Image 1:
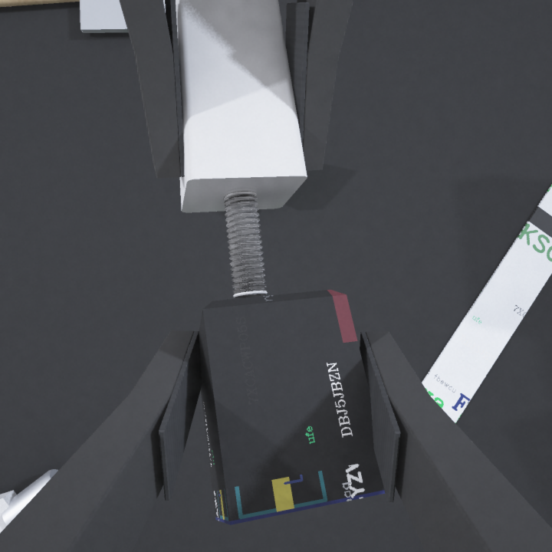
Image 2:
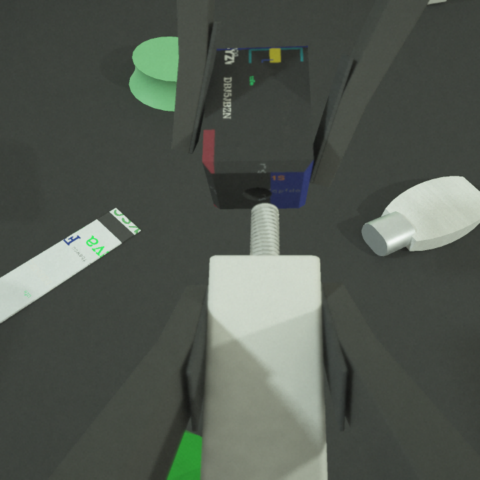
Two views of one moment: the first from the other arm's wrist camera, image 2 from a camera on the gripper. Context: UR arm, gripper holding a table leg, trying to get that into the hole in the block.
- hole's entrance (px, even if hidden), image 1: [263, 315]
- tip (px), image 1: [250, 295]
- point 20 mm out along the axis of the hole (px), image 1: [250, 235]
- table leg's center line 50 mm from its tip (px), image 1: [229, 87]
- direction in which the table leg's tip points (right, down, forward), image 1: [0.11, 0.99, -0.12]
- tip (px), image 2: [264, 211]
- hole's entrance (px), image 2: [257, 194]
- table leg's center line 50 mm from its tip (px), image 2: [264, 388]
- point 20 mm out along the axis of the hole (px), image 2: [257, 260]
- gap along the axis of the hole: 5.2 mm
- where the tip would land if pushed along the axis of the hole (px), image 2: [264, 195]
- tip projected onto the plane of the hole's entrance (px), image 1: [254, 317]

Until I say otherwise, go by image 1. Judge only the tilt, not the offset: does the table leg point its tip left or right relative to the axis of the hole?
left

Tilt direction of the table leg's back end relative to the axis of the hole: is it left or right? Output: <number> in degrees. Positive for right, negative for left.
3.7

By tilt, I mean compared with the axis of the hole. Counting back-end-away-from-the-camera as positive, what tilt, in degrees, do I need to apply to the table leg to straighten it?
14.6 degrees

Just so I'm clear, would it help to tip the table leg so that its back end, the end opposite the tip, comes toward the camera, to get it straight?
No

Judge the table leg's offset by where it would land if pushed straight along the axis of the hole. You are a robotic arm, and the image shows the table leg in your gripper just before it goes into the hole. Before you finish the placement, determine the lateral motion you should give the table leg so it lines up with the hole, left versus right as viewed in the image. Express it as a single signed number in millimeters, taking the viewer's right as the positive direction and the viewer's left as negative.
+2.2 mm

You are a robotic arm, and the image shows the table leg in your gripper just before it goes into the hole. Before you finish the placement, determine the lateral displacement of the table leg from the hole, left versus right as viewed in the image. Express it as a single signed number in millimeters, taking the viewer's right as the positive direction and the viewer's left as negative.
-2.2 mm
